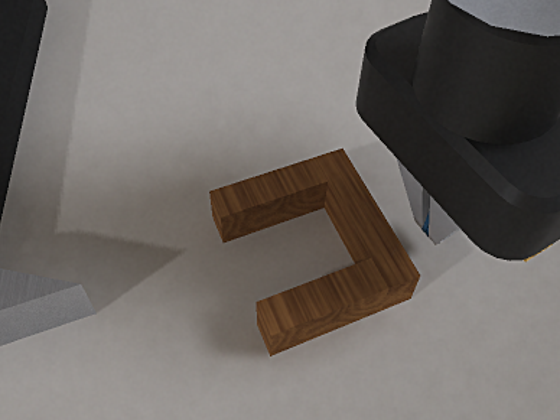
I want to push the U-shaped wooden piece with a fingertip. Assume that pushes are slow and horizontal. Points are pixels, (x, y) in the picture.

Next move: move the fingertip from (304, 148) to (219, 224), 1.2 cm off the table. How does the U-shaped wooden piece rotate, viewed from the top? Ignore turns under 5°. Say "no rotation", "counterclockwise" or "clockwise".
counterclockwise
